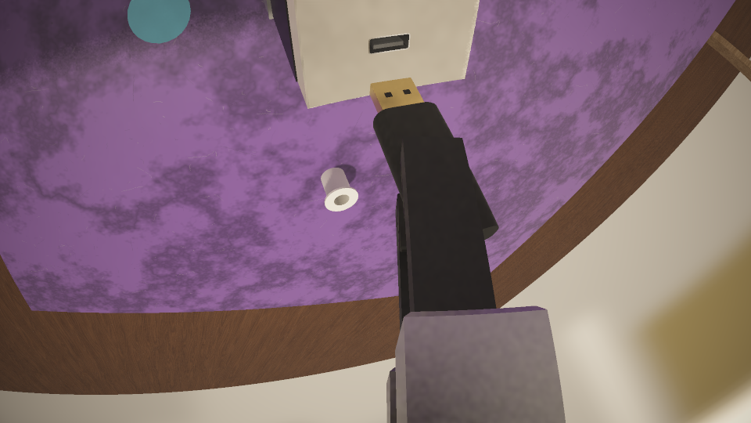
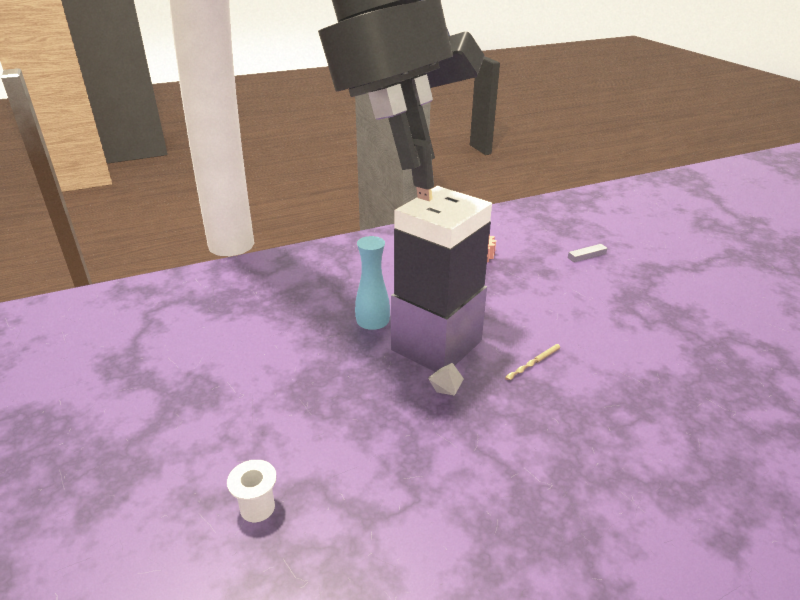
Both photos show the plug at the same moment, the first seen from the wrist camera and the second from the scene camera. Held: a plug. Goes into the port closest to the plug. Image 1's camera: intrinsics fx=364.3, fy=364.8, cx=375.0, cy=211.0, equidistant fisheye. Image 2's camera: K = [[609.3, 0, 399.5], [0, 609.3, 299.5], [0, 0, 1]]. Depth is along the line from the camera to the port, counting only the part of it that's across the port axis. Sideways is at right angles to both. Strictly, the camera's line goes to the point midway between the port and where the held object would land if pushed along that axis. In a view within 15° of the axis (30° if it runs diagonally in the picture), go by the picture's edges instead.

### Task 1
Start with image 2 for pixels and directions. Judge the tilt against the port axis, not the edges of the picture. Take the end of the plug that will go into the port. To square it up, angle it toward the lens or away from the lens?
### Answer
Toward the lens
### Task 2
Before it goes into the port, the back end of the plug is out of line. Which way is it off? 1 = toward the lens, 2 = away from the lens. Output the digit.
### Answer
1
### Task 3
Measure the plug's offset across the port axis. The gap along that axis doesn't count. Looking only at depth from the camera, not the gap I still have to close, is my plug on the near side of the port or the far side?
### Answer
It's on the near side.
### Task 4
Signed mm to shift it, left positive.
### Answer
-7.5 mm
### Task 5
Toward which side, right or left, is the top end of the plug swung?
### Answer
left
